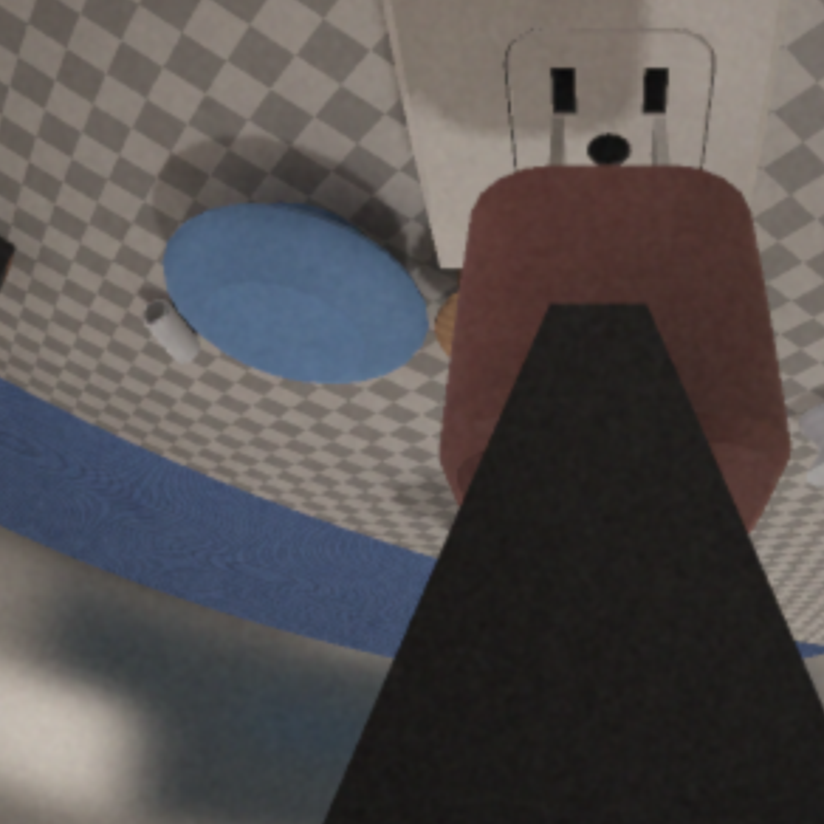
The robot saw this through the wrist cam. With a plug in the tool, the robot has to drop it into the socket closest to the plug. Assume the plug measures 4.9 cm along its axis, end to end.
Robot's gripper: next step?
It's lined up and straight, so guide it straight in.
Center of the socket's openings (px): [609, 119]
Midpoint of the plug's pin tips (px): [608, 164]
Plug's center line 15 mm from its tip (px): [609, 248]
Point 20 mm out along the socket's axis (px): [611, 221]
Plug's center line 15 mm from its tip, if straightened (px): [609, 248]
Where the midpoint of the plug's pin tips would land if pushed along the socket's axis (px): [607, 117]
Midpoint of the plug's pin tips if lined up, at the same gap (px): [610, 166]
